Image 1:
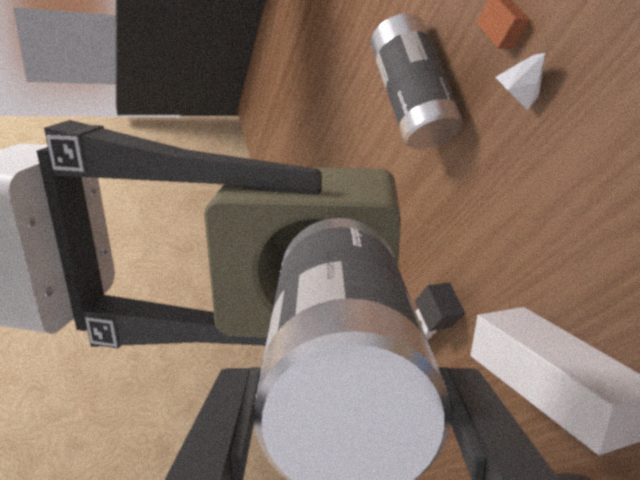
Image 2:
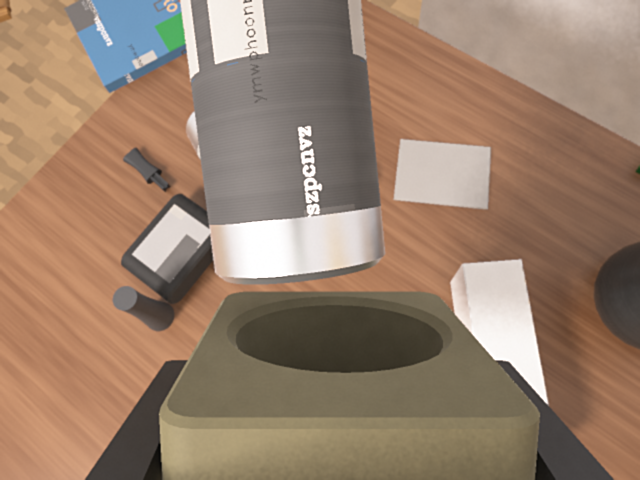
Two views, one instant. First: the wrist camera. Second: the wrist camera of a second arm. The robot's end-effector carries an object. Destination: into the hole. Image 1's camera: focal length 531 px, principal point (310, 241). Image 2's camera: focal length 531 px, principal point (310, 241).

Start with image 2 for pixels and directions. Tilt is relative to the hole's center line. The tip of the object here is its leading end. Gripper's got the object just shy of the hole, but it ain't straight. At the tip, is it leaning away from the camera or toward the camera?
Toward
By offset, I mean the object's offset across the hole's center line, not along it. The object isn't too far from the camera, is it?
Yes, it is.
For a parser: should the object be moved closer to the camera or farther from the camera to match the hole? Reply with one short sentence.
It should be moved closer to the camera.
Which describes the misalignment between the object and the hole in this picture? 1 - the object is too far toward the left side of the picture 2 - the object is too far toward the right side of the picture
1
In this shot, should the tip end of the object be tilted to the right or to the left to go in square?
It should be tilted to the left.
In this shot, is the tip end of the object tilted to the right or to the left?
It's tilted to the right.
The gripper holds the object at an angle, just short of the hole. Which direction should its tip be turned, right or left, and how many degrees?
Left, 6 degrees
